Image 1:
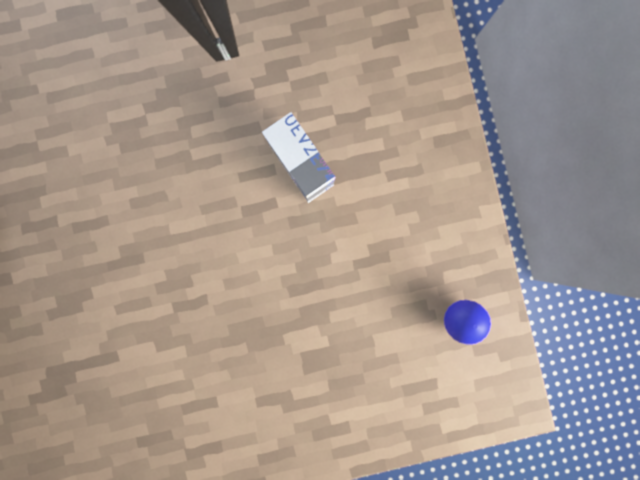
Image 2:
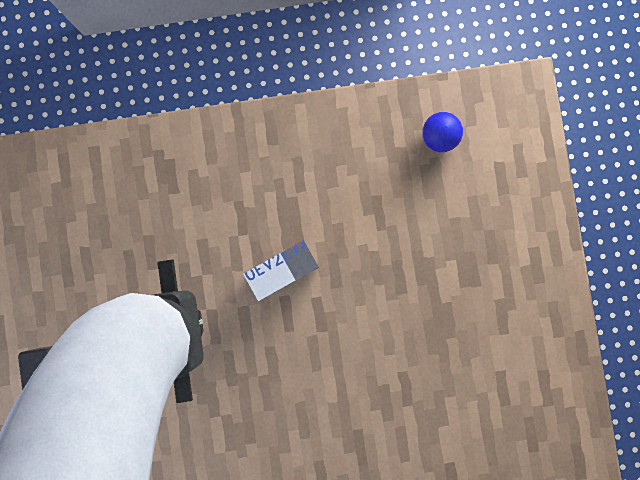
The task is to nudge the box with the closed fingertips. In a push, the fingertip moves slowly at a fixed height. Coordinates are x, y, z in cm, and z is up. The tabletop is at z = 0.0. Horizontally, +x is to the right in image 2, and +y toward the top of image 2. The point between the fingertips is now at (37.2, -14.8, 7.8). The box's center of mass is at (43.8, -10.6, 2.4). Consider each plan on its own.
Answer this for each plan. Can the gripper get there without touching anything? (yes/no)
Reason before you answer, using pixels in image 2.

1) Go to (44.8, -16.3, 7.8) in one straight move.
Path of the gripper's tip: (199, 321) to (291, 339)
Height above the table: 7.8 cm to 7.8 cm
Nothing is in the way.
Answer: yes

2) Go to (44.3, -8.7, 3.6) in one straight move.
Path of the gripper's tip: (199, 321) to (288, 249)
Height above the table: 7.8 cm to 3.6 cm
After 7.4 cm, a finger hits the box at (267, 269).
Answer: no
